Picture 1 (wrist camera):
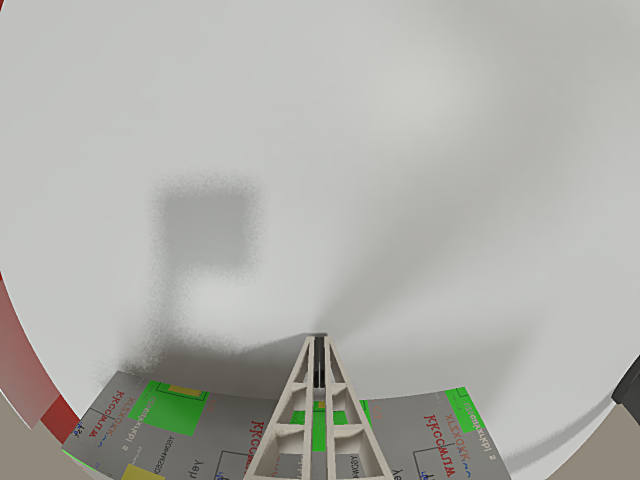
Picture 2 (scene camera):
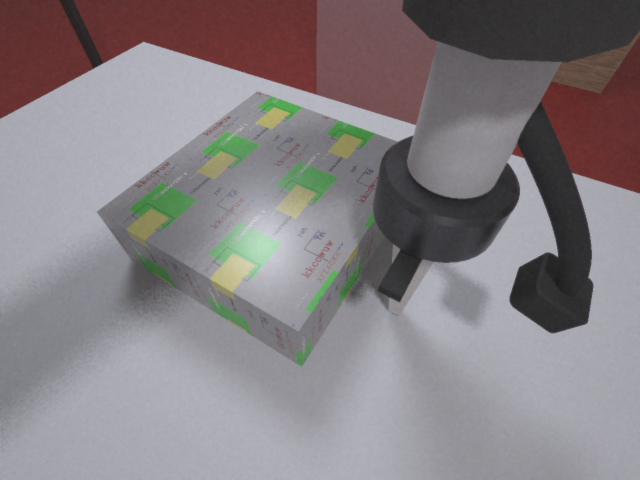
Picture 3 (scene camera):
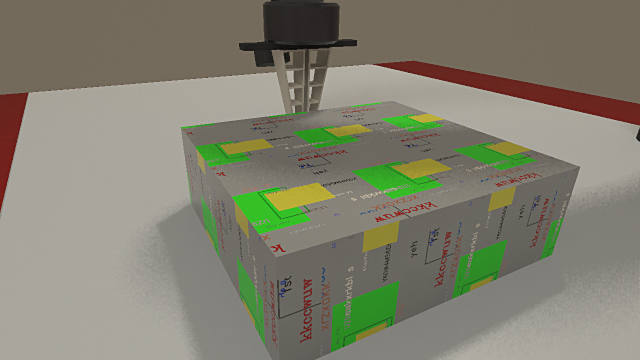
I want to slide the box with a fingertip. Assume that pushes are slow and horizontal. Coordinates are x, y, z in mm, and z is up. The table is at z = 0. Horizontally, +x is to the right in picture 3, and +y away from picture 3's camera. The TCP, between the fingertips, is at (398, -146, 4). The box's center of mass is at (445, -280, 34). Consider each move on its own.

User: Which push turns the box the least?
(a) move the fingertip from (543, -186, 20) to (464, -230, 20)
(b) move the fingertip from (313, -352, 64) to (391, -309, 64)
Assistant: (b)

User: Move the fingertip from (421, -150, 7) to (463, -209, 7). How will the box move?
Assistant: It slides, and turns clockwise by about 10° (seen from above).

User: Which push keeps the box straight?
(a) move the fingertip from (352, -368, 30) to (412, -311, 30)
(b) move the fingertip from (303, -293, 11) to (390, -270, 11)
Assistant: (a)
